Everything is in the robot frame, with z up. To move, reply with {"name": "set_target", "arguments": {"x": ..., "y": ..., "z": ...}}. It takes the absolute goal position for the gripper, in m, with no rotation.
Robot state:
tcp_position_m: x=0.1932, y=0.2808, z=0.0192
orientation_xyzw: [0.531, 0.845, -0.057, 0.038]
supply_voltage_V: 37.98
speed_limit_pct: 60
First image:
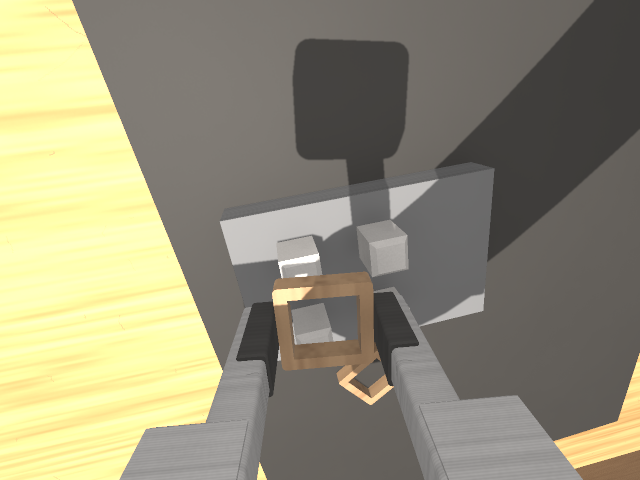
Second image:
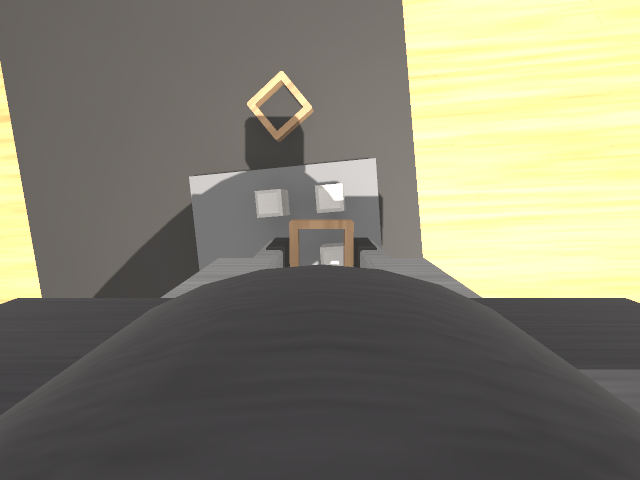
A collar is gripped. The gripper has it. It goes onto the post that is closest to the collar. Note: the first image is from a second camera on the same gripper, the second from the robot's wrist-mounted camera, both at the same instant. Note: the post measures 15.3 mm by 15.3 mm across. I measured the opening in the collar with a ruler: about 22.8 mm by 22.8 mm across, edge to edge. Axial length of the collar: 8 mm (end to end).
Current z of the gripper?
0.0192
